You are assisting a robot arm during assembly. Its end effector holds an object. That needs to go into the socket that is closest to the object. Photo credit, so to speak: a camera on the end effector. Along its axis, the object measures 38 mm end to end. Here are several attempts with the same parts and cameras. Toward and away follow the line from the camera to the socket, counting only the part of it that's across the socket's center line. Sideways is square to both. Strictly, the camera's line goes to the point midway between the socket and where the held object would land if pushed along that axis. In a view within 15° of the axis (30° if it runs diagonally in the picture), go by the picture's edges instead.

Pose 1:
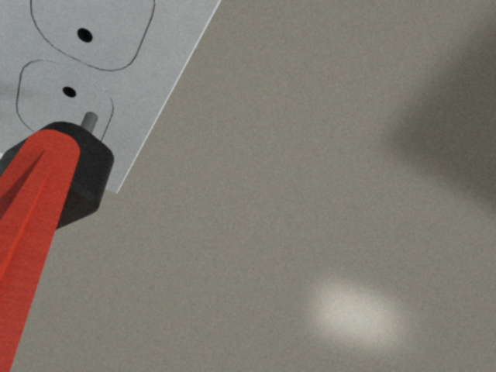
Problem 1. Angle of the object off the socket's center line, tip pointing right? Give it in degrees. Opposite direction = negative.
-1
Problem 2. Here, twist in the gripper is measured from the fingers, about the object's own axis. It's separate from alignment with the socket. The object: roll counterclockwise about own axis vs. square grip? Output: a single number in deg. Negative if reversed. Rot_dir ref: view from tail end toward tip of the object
-27
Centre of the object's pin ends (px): (74, 126)
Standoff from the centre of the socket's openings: 7 mm

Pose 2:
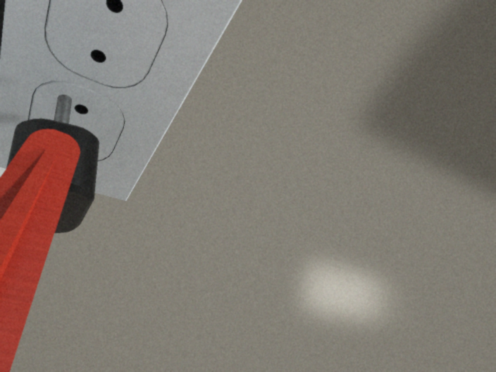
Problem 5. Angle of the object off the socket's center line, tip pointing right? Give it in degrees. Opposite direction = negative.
-9
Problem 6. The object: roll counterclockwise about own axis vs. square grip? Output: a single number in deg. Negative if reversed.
1
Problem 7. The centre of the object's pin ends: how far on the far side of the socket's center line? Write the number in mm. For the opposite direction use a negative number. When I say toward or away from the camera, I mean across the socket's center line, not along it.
-9
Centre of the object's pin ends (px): (60, 114)
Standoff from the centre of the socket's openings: 6 mm

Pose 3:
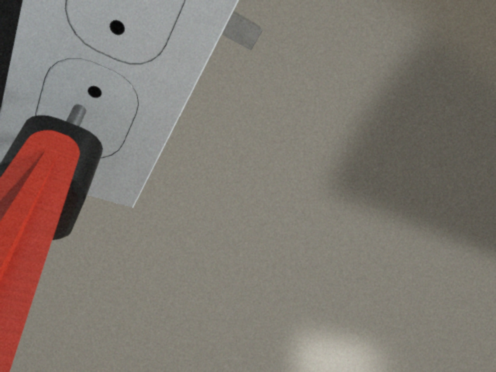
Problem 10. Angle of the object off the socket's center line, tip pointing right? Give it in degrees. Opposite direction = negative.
3
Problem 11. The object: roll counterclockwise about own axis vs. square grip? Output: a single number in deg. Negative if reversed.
0
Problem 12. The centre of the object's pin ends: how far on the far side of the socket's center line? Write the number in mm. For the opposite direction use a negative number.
4
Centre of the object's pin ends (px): (74, 126)
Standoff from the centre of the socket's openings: 4 mm

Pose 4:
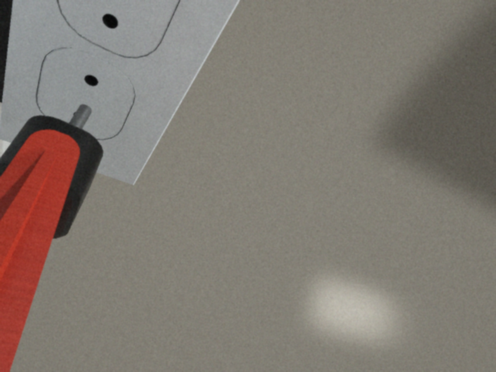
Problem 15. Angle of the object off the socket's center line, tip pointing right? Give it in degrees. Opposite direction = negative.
4
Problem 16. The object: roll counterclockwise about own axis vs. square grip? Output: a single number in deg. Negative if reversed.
0
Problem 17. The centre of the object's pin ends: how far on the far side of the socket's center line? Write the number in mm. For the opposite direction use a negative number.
3
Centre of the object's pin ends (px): (81, 125)
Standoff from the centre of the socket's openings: 10 mm

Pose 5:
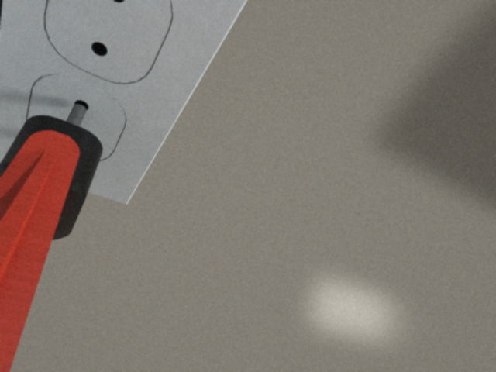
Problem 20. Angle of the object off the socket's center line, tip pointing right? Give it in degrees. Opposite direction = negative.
0
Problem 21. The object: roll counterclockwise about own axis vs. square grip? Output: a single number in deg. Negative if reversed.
0
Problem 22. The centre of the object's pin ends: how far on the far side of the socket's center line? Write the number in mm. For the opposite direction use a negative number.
0
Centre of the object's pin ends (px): (74, 126)
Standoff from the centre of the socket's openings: 2 mm

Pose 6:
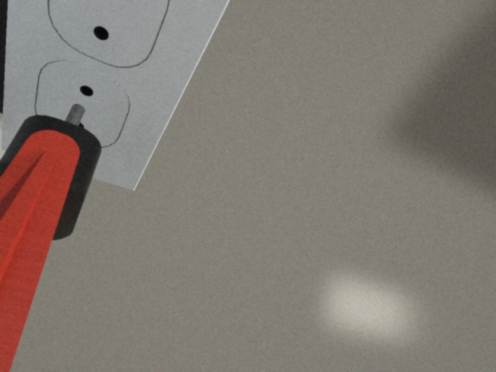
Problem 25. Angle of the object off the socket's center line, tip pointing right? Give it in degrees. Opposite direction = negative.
0
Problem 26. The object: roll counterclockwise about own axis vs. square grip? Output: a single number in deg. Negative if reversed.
2
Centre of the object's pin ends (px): (74, 125)
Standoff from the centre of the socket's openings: 10 mm

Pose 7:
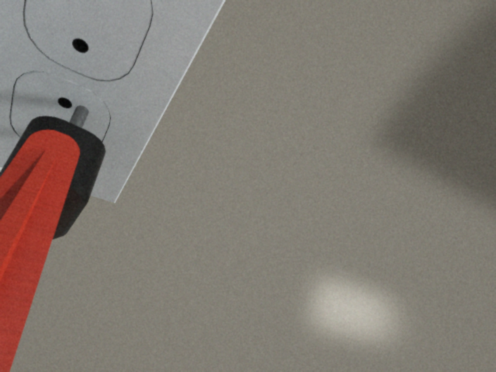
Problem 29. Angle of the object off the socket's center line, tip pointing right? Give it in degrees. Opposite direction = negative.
0
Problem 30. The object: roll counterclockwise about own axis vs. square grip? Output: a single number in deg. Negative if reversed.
-6
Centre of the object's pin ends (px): (74, 126)
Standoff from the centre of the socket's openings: 2 mm

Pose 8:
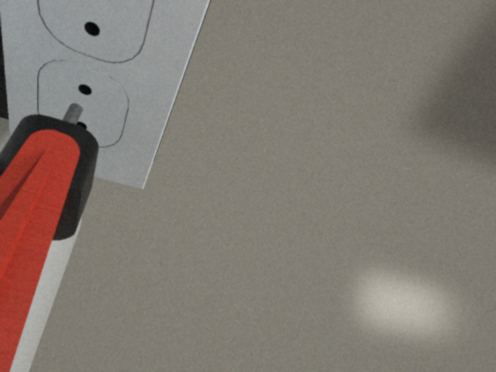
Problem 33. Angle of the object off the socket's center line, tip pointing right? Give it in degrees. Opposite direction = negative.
0
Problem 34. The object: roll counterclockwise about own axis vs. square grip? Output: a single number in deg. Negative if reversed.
7
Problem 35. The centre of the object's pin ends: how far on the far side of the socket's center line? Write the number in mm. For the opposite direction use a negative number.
0
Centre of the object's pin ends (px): (74, 126)
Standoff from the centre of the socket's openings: 10 mm
